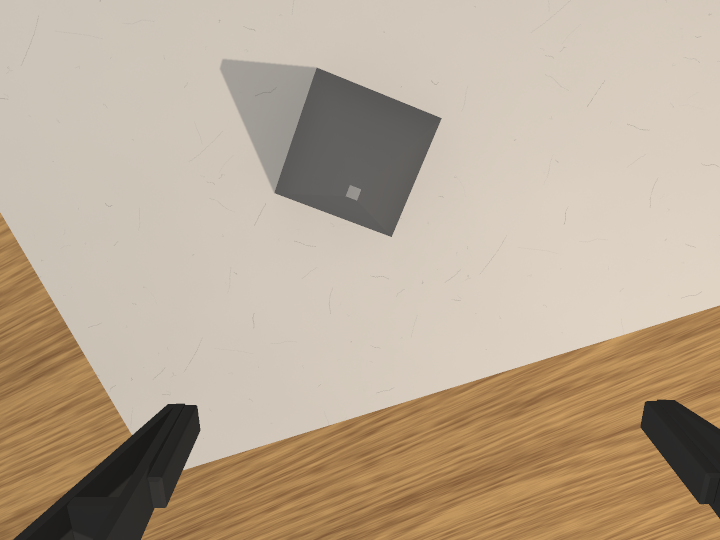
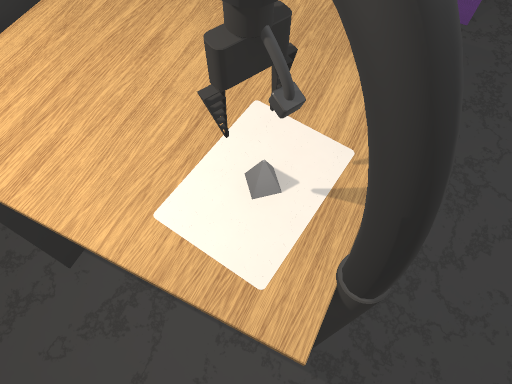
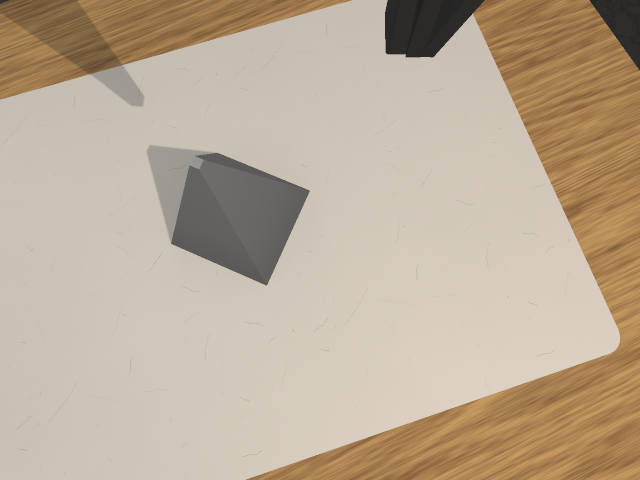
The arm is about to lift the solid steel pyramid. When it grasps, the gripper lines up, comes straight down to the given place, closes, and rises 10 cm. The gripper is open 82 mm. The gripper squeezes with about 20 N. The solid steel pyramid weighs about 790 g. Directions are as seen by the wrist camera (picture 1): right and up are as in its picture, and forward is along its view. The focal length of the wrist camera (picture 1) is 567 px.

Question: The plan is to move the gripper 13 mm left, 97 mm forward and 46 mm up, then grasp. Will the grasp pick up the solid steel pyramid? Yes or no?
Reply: No

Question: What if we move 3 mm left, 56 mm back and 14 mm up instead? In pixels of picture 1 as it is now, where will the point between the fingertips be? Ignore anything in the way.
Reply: [452, 422]

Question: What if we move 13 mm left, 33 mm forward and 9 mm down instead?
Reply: [351, 417]
